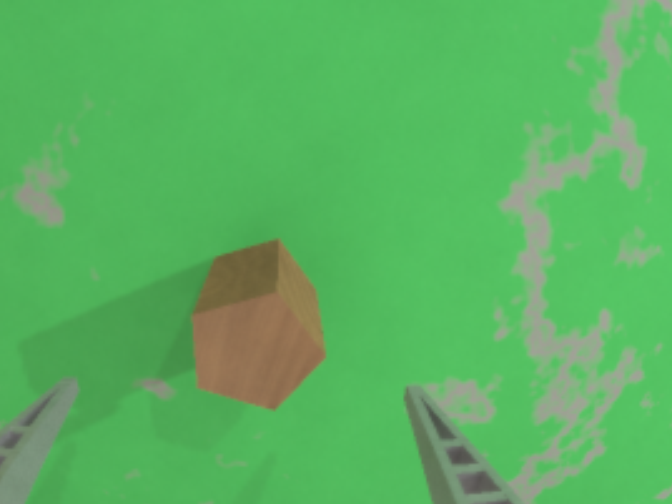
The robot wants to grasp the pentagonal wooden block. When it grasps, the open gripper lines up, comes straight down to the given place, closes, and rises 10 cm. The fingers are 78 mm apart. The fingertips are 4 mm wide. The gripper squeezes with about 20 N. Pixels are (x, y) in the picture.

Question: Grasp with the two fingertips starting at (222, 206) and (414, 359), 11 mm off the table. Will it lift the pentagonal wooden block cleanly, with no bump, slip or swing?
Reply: No
